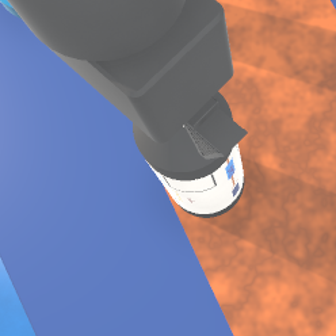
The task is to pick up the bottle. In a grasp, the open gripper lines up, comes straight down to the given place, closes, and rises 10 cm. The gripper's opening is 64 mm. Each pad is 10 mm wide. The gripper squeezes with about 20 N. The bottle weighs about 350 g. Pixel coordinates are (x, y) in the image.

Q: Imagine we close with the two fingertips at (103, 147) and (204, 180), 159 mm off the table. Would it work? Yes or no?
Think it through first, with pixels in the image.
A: Way in: clear.
Between the pads: nothing. They close 19 mm to the side of it.
Answer: No
